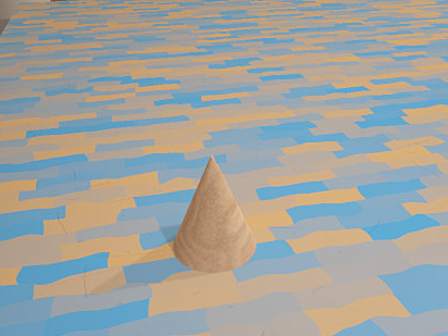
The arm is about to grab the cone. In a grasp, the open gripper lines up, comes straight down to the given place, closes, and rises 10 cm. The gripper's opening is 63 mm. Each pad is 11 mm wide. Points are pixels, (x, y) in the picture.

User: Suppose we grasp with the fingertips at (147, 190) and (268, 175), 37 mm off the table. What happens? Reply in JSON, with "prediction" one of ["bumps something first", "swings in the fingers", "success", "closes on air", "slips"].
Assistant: {"prediction": "success"}
